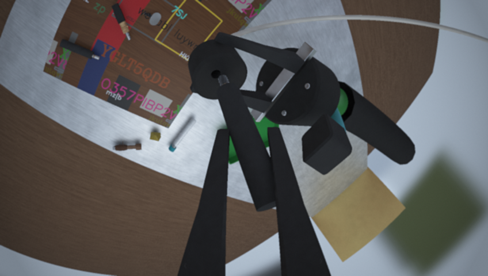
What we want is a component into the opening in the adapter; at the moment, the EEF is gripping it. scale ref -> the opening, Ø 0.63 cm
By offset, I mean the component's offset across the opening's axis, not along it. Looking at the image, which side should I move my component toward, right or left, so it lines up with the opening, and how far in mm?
Left, 2.6 mm

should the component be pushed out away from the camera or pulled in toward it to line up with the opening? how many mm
pulled in toward the camera, 4.7 mm

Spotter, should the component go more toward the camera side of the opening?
Yes

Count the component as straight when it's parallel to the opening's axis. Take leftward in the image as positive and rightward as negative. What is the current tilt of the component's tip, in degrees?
-2°
